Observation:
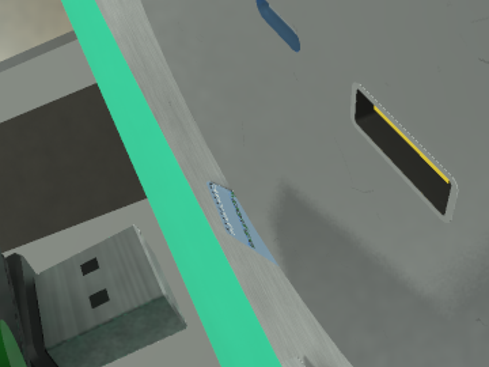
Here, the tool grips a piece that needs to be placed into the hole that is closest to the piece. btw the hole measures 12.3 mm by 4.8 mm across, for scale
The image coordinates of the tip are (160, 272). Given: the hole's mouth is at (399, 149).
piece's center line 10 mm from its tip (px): (66, 317)
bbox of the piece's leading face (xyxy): [134, 222, 189, 329]
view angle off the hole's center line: 68°
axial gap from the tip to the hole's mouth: 22 mm
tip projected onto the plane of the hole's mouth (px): (405, 184)
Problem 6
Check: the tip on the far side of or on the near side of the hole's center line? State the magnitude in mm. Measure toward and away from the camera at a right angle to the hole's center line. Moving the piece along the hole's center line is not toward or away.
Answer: far side, 2 mm
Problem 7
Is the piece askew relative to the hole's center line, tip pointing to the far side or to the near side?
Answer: near side
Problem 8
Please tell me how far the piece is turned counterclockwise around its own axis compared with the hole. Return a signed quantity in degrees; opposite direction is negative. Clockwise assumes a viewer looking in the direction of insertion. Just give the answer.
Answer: 23
